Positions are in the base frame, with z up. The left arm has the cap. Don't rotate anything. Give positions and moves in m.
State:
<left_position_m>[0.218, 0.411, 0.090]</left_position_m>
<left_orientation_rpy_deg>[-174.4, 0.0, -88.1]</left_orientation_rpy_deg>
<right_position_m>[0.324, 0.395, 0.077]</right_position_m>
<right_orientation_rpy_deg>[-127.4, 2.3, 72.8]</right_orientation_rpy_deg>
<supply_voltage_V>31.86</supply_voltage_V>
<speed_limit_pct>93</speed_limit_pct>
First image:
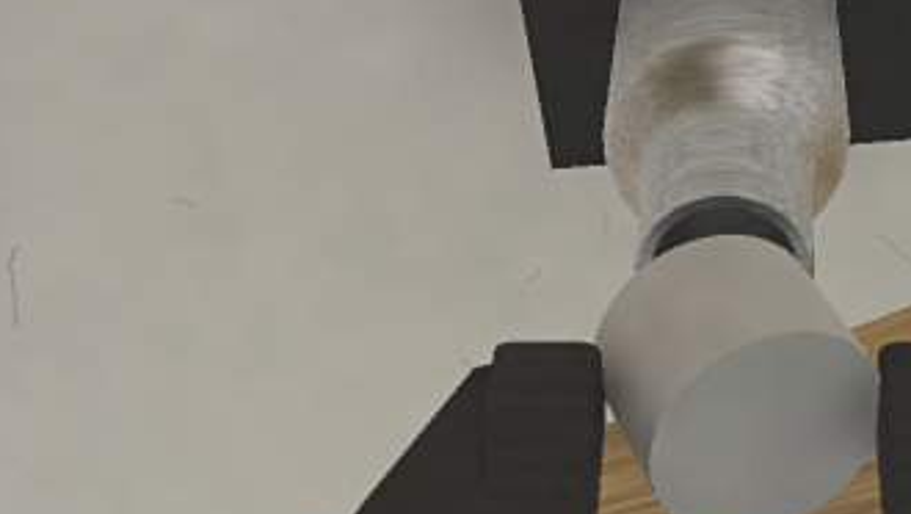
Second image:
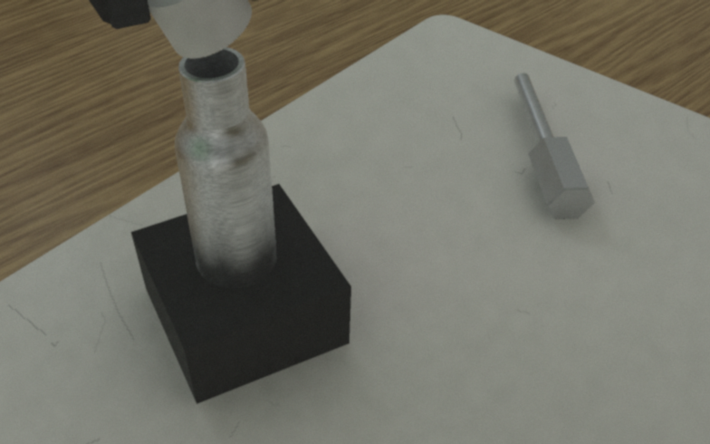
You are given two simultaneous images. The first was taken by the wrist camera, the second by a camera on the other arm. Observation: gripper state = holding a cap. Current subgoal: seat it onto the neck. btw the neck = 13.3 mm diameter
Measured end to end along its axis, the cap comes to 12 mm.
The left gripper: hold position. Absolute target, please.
[0.218, 0.411, 0.090]
